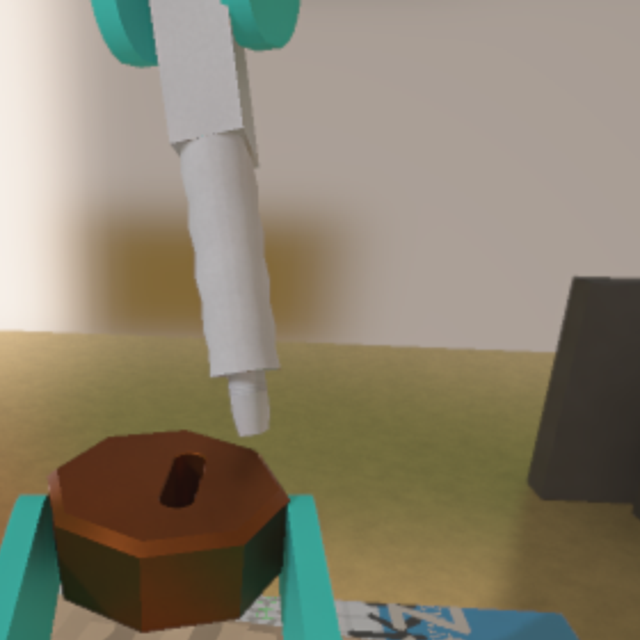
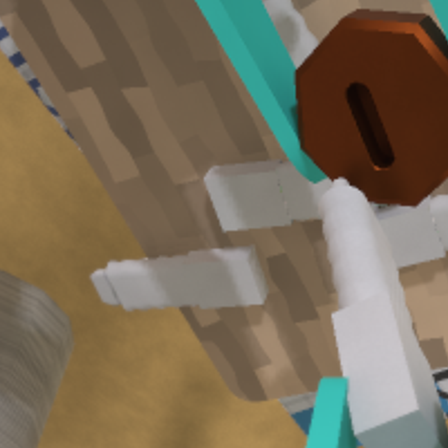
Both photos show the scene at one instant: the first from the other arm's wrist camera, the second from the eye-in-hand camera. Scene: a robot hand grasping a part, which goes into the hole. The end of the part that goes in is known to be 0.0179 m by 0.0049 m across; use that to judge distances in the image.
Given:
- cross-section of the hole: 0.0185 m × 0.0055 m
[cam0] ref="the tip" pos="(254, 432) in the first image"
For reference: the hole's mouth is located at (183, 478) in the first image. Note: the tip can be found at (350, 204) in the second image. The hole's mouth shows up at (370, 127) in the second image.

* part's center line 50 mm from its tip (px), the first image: (214, 126)
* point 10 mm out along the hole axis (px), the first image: (184, 422)
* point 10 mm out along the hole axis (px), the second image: (360, 139)
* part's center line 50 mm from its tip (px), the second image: (387, 357)
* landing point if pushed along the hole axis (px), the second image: (353, 200)
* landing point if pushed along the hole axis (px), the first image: (253, 447)
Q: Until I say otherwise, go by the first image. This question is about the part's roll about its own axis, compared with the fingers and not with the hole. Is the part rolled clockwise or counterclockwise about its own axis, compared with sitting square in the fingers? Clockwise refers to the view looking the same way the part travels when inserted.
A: counterclockwise
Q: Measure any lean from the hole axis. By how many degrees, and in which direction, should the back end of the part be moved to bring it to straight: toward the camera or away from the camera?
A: 23°, toward the camera
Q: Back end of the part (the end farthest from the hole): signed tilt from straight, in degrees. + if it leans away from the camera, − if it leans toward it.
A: 23°
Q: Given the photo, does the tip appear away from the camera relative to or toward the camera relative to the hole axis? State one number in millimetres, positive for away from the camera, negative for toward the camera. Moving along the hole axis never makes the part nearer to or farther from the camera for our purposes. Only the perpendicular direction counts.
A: +12.2
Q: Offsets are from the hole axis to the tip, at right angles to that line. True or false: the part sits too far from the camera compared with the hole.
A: True
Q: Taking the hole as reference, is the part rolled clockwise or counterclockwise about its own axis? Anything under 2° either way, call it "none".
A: none
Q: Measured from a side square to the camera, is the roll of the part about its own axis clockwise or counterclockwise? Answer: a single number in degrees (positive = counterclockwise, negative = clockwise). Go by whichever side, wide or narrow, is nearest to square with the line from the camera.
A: -7
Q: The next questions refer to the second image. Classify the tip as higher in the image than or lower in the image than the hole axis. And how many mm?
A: lower, 16.1 mm
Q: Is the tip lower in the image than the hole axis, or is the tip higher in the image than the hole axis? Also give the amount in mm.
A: lower, 16.1 mm
